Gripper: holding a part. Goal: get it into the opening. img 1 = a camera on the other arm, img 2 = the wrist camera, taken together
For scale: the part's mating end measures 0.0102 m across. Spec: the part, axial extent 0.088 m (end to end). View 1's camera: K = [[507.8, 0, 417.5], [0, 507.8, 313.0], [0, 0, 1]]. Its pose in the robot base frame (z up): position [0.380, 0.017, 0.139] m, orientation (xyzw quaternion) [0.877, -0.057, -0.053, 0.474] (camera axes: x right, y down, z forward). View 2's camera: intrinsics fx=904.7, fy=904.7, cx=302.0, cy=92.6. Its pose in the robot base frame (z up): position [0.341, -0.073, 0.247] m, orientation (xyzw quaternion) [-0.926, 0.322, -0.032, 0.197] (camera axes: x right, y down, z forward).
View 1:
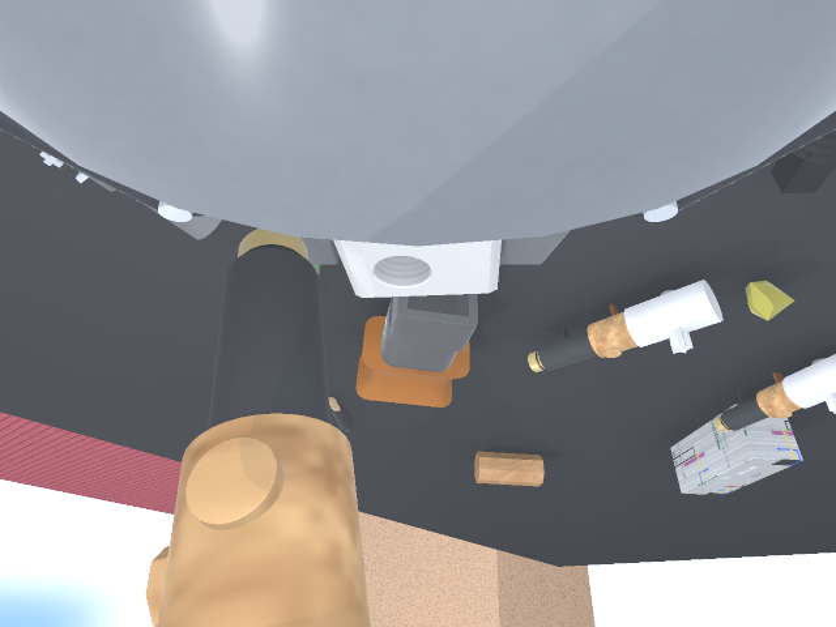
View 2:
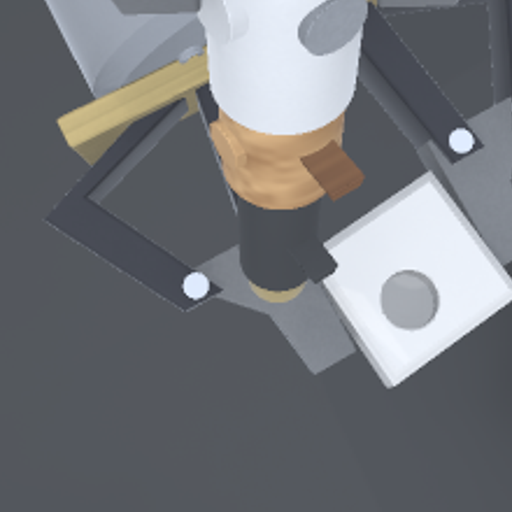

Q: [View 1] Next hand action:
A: Swing the part's back end 8° to the left and 19° further from the camera, pivoting on its tip. Move the part 21 mm to the right and 11 mm further from the camera. Then guide it straight in.
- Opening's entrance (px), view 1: (402, 272)
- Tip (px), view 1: (273, 252)
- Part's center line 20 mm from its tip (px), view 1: (272, 350)
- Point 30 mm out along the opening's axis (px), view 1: (397, 437)
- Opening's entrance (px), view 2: (409, 299)
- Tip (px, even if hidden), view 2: (277, 277)
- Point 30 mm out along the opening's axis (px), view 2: (433, 278)
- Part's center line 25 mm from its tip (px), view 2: (279, 199)
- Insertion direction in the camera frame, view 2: [0.00, 0.32, 0.95]
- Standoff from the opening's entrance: 6 mm
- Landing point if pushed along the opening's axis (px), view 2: (278, 281)
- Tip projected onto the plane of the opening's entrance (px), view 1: (278, 223)
